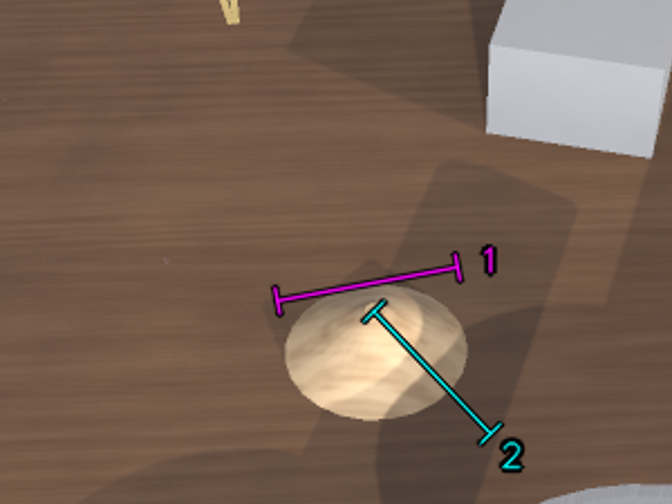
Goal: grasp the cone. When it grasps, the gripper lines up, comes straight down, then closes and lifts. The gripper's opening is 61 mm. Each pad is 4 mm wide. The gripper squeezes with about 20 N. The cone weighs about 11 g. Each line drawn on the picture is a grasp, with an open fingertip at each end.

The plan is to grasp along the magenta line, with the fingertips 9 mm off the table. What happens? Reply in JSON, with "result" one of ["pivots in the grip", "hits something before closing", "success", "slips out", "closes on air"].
{"result": "closes on air"}
